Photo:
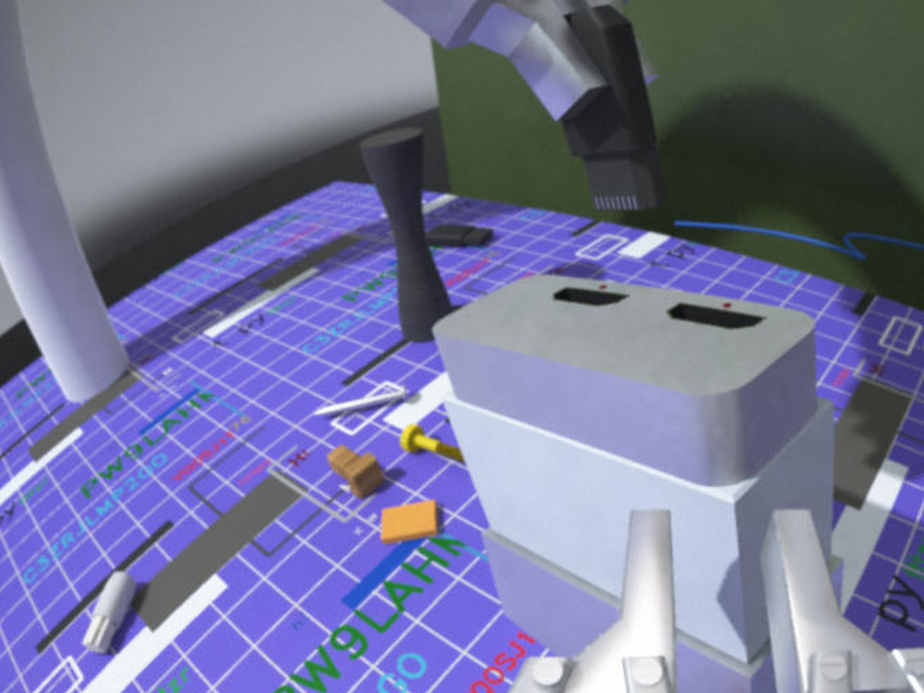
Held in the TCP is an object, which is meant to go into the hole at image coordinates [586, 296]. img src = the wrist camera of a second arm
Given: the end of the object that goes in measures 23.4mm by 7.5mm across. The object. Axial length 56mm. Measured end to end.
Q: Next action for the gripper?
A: Move the object 15.6 mm left and 12.8 mm toward the camera. Then push it straight in.
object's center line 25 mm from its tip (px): (606, 120)
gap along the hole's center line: 19.8 mm
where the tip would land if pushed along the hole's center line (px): (638, 271)
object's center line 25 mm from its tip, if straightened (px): (609, 119)
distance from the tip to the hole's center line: 20.2 mm
